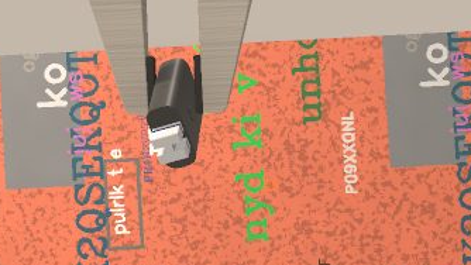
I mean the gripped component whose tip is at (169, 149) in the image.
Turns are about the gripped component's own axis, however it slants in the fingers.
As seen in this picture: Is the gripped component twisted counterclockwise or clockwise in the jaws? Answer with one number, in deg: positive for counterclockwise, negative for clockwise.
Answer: 16
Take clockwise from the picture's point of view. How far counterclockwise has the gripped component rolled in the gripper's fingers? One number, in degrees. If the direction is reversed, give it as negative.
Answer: 16
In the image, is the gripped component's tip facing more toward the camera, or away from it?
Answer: Toward
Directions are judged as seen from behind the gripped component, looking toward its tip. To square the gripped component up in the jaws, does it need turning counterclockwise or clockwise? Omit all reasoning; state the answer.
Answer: Counterclockwise
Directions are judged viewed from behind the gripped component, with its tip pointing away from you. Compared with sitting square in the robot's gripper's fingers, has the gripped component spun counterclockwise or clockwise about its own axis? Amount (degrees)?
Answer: Clockwise, 16°
